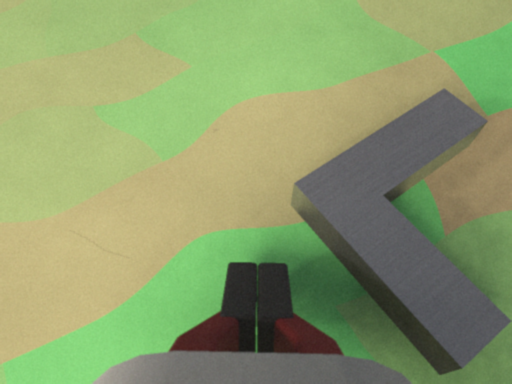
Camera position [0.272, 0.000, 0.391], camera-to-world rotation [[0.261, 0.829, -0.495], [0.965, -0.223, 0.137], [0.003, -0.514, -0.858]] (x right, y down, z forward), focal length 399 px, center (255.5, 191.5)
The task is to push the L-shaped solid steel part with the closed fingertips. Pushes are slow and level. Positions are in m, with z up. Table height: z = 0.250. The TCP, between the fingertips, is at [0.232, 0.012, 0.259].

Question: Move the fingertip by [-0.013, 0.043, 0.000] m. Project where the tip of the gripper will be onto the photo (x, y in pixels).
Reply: [361, 222]

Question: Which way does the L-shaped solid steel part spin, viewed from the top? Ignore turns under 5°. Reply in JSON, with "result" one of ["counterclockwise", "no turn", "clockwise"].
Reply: {"result": "no turn"}

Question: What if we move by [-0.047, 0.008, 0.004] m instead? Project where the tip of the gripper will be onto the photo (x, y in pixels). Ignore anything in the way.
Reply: [245, 162]

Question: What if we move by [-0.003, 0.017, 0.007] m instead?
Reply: [303, 255]

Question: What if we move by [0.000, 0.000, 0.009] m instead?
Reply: [257, 275]

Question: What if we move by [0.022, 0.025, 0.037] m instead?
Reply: [382, 294]

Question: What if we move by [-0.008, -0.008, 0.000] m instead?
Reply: [230, 269]
